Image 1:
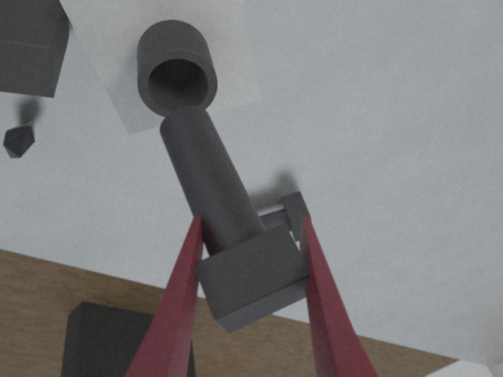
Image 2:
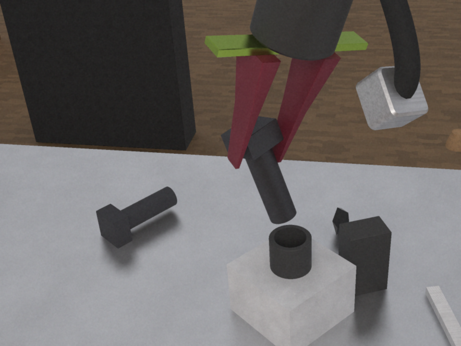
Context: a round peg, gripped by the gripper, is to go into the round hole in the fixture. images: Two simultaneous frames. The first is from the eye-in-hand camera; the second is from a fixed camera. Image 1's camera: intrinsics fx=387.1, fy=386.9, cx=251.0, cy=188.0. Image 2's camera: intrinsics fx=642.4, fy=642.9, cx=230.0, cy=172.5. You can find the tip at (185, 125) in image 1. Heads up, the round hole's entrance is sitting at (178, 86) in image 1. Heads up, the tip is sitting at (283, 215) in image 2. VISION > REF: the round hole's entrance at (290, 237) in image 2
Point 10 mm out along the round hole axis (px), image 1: (180, 99)
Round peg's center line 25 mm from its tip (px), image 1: (204, 169)
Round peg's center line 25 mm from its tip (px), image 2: (273, 191)
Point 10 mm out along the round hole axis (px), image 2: (289, 227)
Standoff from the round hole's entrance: 16.9 mm
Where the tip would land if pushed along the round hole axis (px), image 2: (283, 232)
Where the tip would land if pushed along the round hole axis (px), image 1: (181, 103)
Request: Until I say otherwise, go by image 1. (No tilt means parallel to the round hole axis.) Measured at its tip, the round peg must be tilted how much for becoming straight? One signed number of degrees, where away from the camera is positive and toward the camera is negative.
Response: +13°
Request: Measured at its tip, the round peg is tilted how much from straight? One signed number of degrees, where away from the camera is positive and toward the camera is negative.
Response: -13°
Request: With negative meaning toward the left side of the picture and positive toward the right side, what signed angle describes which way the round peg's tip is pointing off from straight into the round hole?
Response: -12°
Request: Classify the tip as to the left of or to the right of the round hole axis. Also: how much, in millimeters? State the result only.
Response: 0.3 mm right
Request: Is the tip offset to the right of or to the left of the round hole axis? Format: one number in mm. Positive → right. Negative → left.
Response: +0.3
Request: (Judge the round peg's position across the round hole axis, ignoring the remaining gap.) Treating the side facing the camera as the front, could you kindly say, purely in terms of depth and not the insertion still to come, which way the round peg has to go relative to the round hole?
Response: Toward the front
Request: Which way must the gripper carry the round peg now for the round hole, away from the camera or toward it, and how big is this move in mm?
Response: Toward the camera, 9.1 mm.
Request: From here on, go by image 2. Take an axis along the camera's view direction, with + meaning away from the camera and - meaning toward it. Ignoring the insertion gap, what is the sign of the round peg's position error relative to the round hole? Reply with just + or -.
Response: +
